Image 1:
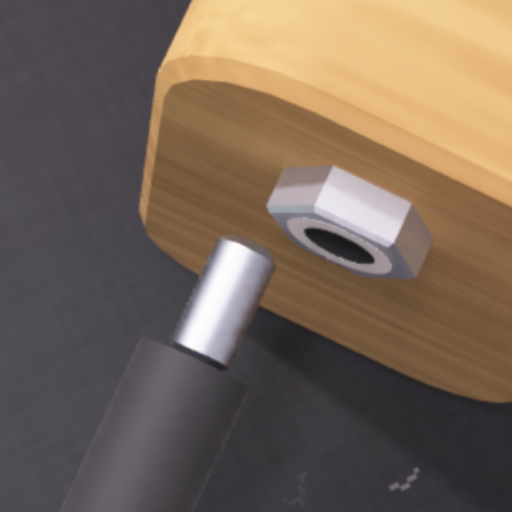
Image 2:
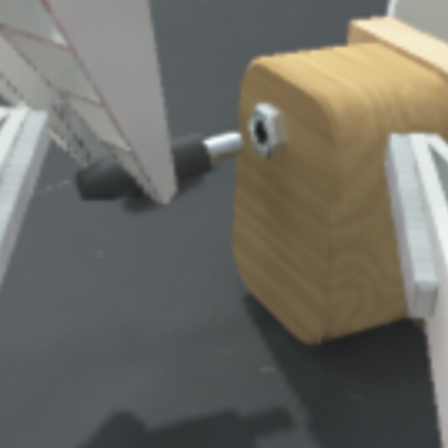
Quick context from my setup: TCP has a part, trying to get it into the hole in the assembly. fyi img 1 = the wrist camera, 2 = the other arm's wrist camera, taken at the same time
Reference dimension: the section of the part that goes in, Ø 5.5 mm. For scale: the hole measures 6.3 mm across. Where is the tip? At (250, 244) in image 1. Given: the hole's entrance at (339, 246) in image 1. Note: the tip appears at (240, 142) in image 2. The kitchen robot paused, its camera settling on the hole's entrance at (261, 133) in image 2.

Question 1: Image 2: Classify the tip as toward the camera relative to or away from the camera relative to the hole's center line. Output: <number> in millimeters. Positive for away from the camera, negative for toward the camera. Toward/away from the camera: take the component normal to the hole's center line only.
8.1

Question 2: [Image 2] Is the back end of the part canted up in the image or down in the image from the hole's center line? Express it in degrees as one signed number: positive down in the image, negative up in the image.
5

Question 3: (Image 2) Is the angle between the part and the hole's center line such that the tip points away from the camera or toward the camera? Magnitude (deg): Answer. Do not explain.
toward, 2°

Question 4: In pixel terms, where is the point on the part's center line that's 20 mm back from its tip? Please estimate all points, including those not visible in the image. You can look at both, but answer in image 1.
(149, 460)

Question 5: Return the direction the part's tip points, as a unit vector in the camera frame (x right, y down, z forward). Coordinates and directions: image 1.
[0.42, -0.91, -0.03]

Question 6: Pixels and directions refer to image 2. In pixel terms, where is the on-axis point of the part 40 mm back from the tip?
(88, 184)

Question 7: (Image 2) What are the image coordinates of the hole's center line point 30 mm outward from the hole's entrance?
(146, 153)

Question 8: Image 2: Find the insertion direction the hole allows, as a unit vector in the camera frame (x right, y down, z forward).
[0.87, -0.15, 0.48]

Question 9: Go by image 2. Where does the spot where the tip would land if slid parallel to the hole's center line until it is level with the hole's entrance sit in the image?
(246, 141)

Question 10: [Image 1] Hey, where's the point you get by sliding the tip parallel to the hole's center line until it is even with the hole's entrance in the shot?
(259, 226)

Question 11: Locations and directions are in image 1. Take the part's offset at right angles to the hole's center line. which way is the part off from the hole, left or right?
left
